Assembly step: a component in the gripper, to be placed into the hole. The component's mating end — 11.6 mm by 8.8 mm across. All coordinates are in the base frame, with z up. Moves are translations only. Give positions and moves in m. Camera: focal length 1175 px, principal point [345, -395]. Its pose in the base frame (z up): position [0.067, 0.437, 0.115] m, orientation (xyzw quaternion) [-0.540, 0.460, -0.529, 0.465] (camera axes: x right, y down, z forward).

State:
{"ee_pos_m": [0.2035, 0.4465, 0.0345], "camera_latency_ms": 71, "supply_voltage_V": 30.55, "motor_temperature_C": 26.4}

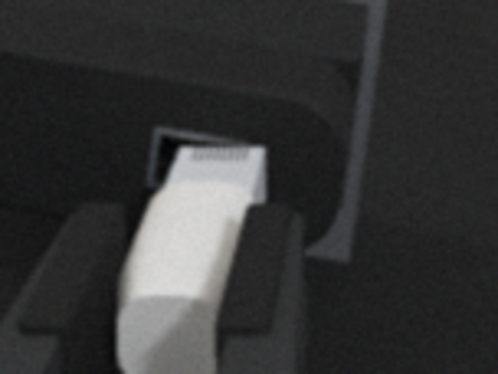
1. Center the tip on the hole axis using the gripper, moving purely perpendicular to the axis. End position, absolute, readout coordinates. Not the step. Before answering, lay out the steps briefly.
Now at [0.2035, 0.4465, 0.0345]
Move by [0.0001, 0.0039, -0.0006]
x: 0.2035 + 0.0001 = 0.2036
y: 0.4465 + 0.0039 = 0.4504
z: 0.0345 - 0.0006 = 0.0339
So: [0.2036, 0.4504, 0.0339]
